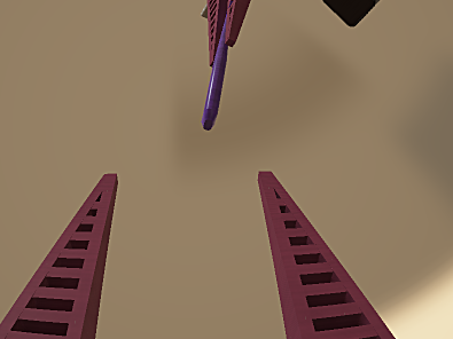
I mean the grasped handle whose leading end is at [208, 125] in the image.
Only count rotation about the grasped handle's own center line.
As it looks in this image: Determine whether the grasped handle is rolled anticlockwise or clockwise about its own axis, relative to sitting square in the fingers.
anticlockwise
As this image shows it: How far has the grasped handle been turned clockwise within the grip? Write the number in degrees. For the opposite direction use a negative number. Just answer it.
-15
